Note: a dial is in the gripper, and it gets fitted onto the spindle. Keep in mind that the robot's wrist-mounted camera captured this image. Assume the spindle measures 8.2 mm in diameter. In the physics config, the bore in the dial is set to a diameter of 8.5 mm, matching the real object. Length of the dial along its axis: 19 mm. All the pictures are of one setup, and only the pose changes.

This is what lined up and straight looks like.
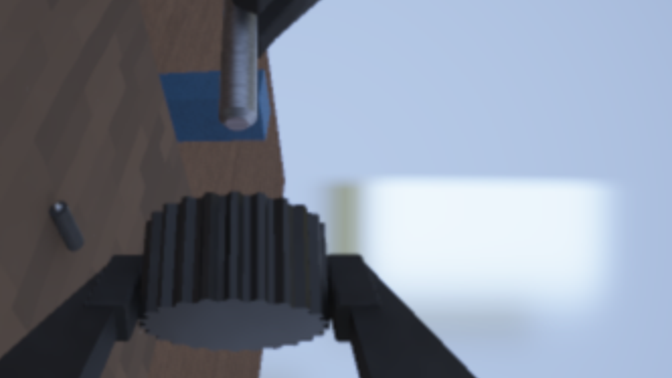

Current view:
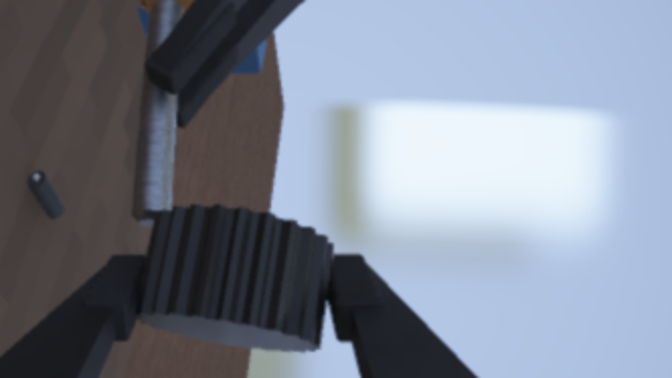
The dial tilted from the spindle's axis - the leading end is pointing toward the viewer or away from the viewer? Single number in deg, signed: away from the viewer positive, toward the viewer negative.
-1.5
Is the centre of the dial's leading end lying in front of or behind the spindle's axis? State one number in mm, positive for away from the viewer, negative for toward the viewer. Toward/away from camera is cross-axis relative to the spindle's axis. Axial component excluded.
-8.9
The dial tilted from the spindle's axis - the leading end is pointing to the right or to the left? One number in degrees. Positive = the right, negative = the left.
8.9
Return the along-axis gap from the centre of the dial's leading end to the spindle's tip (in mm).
4.9 mm

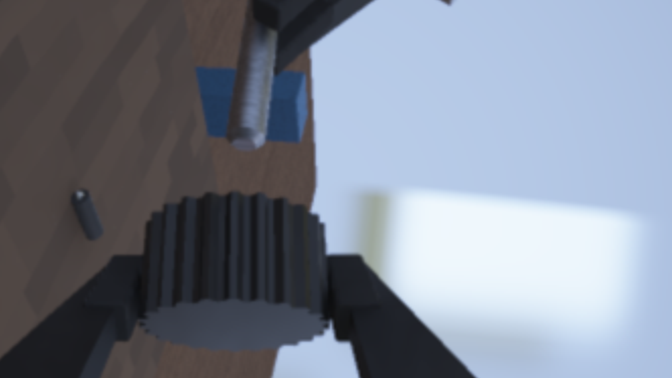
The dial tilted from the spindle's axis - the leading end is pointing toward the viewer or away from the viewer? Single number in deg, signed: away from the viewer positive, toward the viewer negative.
0.6
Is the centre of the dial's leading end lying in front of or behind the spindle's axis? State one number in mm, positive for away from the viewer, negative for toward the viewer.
1.6
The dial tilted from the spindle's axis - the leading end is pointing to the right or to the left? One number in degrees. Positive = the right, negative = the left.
-5.9
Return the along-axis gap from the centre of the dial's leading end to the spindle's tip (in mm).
19.2 mm

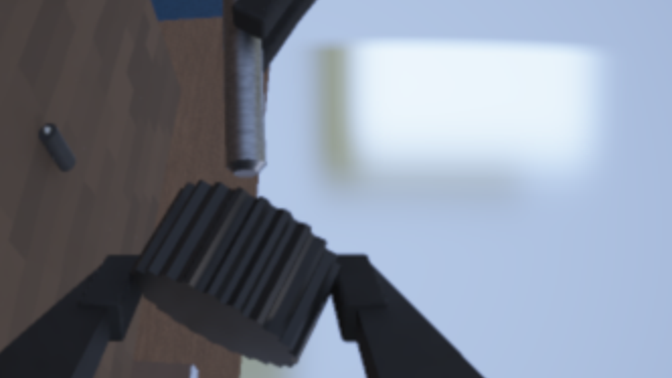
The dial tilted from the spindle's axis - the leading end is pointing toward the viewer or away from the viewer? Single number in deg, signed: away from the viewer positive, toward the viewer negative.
12.3
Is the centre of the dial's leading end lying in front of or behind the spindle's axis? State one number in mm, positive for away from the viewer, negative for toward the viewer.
-0.2
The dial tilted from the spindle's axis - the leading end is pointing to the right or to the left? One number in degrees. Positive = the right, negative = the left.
28.6
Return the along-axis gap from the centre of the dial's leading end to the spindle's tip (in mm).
12.9 mm

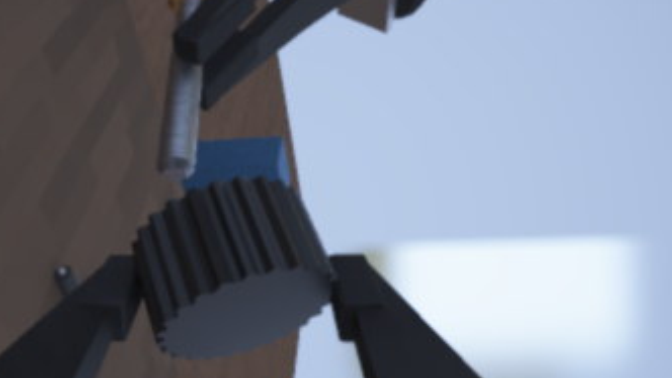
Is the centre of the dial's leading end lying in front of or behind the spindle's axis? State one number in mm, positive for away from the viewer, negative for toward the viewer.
-3.4
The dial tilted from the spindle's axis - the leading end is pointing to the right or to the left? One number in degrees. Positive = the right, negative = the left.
-19.0
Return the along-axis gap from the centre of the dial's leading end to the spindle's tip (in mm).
15.6 mm

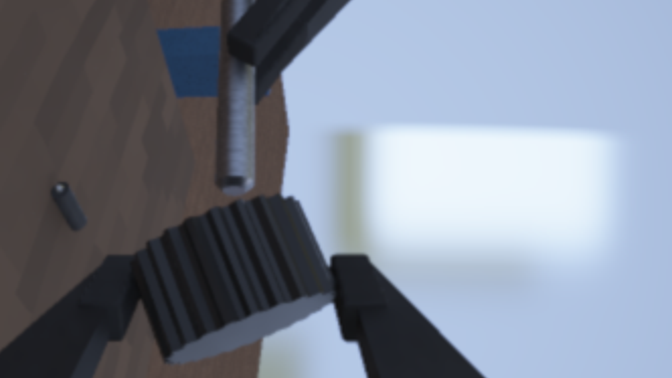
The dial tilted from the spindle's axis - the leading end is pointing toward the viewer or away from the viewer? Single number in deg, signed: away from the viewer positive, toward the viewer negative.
-1.5
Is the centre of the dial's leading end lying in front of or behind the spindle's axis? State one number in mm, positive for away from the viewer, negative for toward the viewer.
-4.8
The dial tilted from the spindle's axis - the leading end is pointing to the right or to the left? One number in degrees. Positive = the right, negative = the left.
-21.6
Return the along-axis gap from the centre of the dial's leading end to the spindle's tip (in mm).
12.0 mm

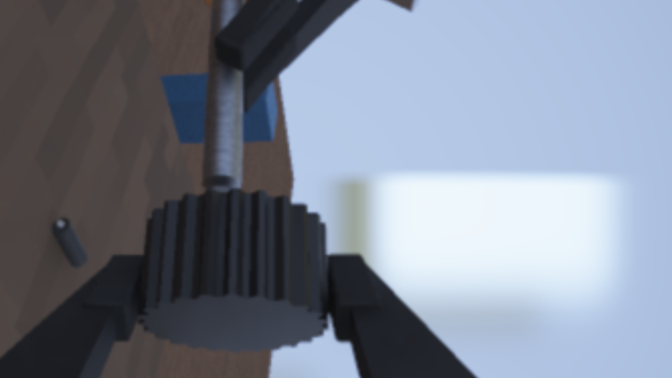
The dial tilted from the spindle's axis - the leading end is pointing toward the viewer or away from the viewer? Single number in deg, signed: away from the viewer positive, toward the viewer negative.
1.6
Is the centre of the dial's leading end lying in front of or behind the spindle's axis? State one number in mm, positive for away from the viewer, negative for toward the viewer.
-3.2
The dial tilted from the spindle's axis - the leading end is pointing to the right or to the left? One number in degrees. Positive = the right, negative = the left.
1.0
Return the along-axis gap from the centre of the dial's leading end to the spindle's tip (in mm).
10.6 mm

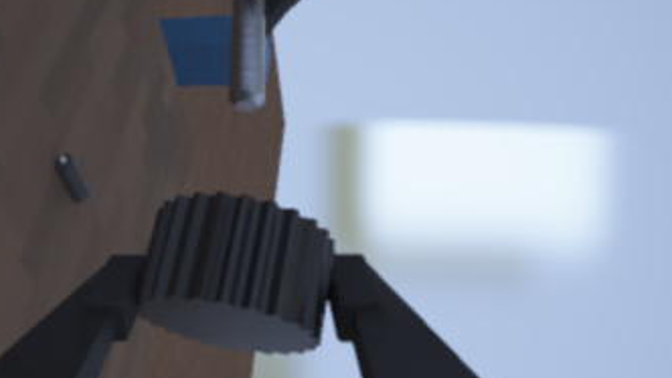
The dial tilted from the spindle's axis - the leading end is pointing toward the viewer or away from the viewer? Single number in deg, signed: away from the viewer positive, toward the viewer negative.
3.5
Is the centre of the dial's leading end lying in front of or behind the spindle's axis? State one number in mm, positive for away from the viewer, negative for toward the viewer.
-7.9
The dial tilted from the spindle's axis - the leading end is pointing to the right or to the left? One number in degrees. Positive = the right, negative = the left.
10.5
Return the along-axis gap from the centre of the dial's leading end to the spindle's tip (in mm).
33.2 mm
